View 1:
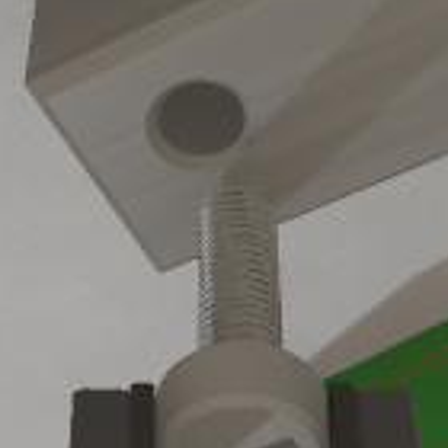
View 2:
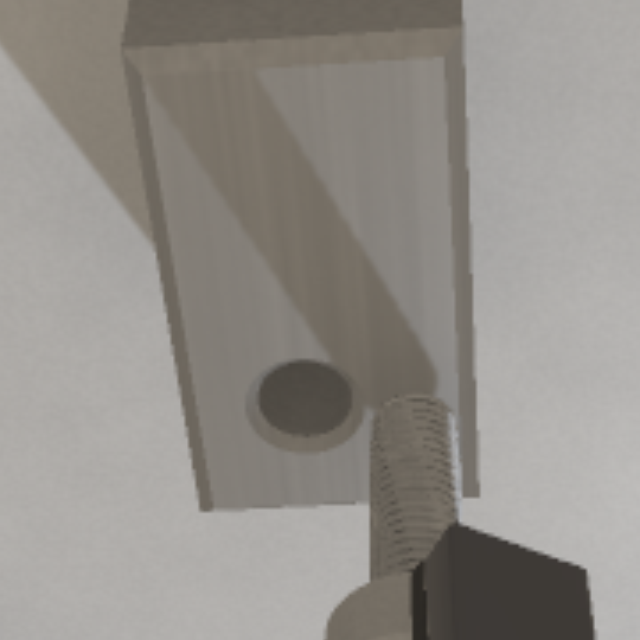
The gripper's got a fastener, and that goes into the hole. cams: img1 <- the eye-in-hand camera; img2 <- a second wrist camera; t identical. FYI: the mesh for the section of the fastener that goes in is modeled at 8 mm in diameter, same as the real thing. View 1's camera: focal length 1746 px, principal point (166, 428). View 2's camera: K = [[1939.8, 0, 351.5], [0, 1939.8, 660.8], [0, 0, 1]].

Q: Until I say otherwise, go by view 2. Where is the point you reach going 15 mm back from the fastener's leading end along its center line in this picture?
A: (416, 538)

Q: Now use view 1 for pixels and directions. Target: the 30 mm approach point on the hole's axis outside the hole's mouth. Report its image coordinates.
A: (199, 333)

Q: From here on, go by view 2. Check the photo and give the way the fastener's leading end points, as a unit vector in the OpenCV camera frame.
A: [0.01, -0.72, 0.69]

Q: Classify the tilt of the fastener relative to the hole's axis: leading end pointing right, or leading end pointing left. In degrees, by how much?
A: 0°

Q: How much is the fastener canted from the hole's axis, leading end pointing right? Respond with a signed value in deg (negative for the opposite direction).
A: 0

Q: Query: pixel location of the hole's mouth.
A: (304, 407)

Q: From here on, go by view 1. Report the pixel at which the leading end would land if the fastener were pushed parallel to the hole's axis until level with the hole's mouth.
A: (237, 201)

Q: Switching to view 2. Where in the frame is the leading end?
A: (414, 425)

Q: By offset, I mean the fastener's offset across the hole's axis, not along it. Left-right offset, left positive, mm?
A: -9.9 mm

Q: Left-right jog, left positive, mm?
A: 9.9 mm

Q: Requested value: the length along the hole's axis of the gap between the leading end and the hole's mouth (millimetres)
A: 2.1 mm

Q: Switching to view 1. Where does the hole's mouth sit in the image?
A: (201, 126)

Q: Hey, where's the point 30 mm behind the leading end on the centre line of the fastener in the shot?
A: (241, 427)

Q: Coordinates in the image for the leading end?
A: (238, 214)

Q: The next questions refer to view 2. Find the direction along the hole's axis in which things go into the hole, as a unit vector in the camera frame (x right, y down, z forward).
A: [0.01, -0.72, 0.69]

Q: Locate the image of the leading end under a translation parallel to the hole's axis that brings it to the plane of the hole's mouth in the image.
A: (413, 410)

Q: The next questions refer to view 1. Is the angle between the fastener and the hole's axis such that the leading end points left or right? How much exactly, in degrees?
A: 0°

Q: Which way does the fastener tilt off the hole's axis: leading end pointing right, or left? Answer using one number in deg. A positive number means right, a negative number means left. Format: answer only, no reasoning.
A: 0
